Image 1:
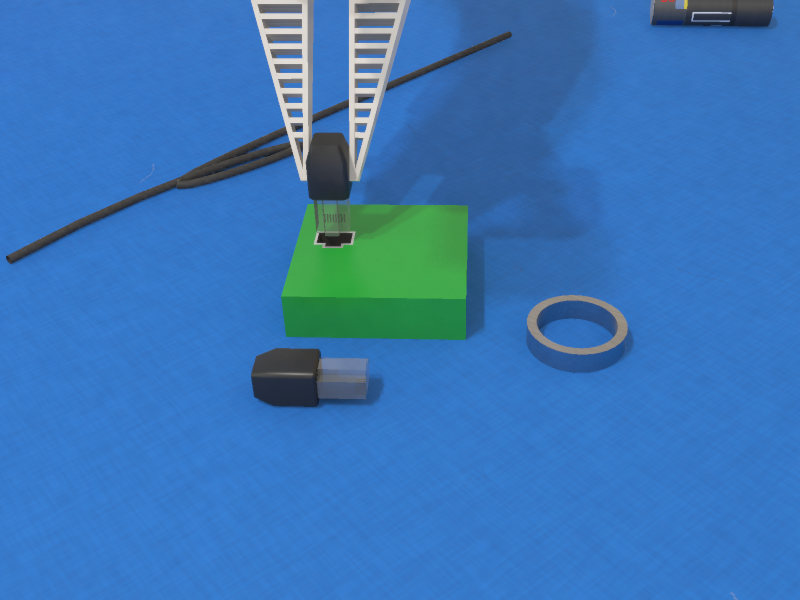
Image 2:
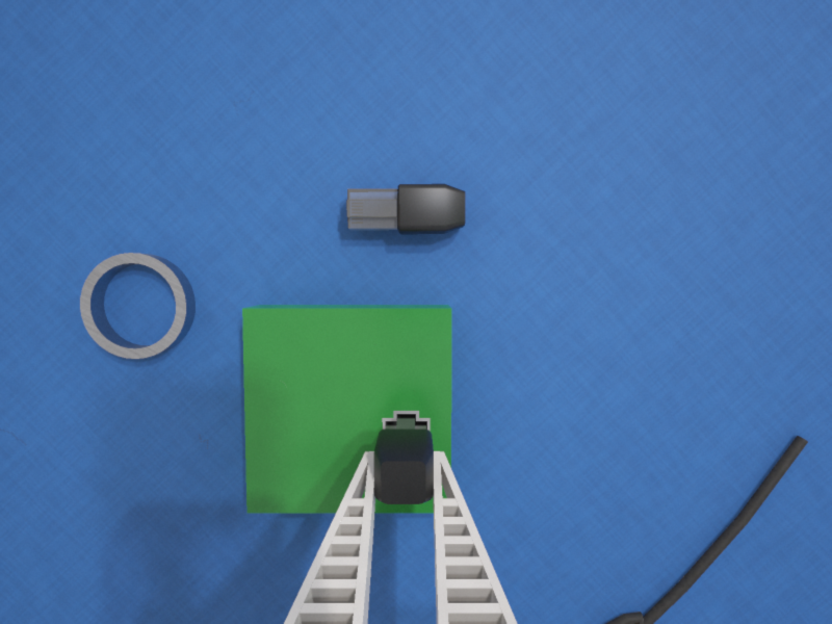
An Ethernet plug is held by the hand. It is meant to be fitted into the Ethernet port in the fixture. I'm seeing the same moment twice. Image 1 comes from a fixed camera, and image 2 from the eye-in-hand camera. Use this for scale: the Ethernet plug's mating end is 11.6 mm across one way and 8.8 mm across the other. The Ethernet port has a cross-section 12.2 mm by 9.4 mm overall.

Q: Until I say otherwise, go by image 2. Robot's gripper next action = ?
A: It's lined up and straight, so guide it straight in.
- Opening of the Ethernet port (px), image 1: (334, 238)
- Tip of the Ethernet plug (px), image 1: (334, 228)
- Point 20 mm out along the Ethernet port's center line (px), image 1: (330, 188)
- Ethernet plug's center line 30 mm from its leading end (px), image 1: (327, 152)
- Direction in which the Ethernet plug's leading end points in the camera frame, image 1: [0.03, 0.82, 0.58]
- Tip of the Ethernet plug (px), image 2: (406, 437)
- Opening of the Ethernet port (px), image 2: (406, 433)
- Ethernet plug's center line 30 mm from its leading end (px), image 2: (403, 475)
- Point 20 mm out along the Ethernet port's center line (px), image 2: (405, 455)
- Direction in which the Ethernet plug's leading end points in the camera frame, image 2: [0.00, -0.07, 1.00]
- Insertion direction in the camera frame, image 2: [0.00, -0.07, 1.00]
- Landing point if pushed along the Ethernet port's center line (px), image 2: (406, 433)
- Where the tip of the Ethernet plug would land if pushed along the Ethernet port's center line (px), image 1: (334, 238)
